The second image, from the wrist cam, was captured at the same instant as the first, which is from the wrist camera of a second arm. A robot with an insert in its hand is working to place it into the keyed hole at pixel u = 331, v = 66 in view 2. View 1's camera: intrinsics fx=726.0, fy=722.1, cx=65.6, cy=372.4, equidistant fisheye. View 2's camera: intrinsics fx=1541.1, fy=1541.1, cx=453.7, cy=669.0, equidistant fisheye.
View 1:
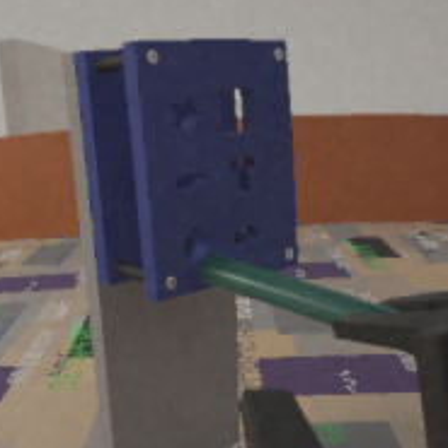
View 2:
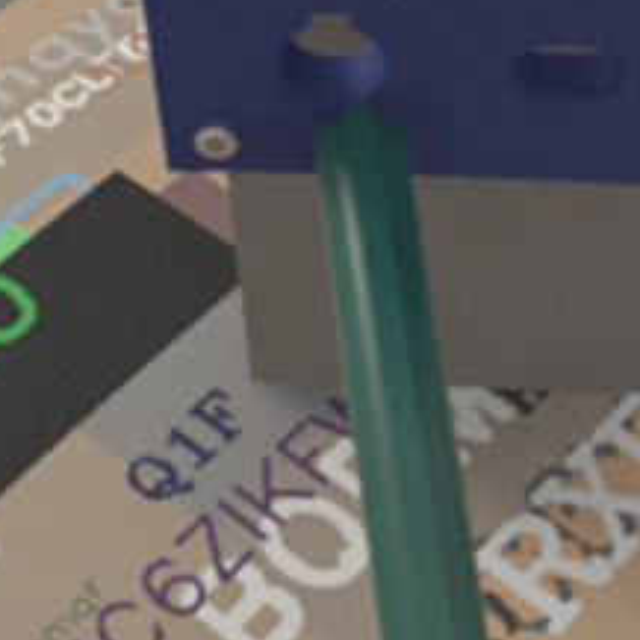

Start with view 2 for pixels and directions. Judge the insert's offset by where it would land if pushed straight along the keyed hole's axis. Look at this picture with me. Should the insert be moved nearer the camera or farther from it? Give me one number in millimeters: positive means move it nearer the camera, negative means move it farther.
+7.6 mm

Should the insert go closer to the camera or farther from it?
Closer

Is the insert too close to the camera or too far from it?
Too far

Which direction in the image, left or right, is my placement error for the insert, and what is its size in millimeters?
Right, 3.1 mm

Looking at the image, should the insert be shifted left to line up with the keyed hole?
Yes

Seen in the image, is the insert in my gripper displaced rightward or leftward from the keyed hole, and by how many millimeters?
Rightward, 3.1 mm

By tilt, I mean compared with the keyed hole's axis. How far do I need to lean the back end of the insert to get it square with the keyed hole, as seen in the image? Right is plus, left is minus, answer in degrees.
-10°

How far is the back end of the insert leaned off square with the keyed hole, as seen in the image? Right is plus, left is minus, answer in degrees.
10°

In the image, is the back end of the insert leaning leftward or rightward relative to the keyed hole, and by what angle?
Rightward, 10°

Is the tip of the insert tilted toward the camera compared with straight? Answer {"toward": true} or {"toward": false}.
{"toward": true}
